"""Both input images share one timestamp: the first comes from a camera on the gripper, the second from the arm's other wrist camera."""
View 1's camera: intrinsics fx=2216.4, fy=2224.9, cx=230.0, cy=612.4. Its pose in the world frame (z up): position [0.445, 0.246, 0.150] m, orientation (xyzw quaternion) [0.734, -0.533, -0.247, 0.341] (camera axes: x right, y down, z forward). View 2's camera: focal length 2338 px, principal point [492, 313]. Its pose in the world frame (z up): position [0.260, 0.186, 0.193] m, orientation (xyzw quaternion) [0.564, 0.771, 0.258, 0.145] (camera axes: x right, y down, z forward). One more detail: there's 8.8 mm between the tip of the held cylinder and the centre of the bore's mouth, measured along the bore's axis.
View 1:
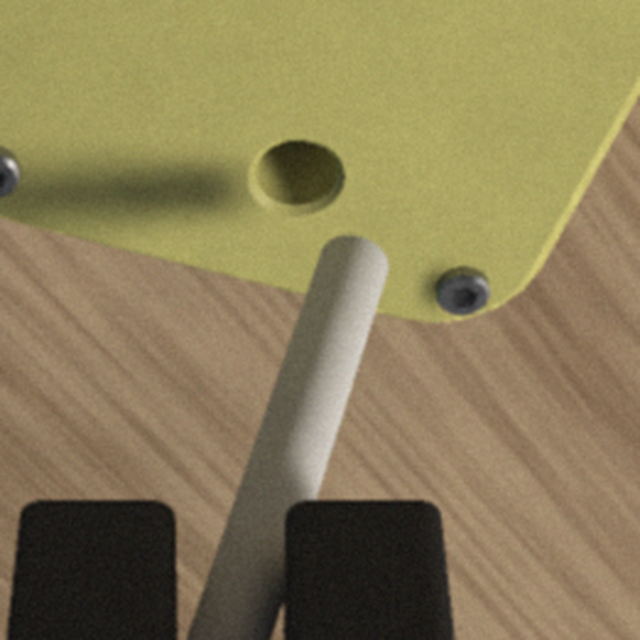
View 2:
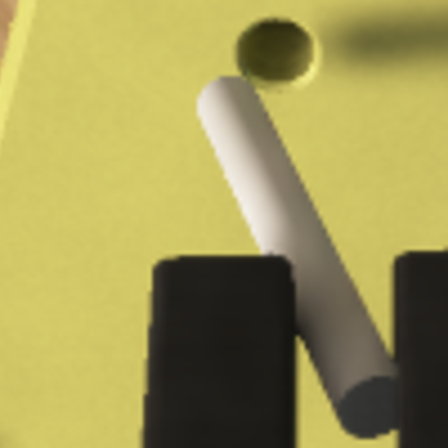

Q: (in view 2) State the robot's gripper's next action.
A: Tilt the held cylinder's tail end 14 deg left, pivoting on its leading end. Shift the held cylinder 3.9 mm right. Then guide it straight in.

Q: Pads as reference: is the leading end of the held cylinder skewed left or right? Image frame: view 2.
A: Left
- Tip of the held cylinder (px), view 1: [353, 262]
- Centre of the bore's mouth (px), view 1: [296, 178]
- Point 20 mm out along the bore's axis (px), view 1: [302, 368]
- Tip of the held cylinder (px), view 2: [227, 103]
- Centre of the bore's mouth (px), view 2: [278, 54]
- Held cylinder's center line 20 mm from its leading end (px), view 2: [289, 232]
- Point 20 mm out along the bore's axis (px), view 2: [276, 179]
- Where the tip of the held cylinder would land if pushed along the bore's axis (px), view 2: [230, 51]
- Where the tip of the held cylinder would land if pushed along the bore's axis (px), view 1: [349, 182]

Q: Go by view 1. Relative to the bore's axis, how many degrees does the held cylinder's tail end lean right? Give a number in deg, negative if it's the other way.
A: -14

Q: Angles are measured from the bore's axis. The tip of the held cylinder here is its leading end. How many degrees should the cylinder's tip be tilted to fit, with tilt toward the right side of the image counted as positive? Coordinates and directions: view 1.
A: -14°
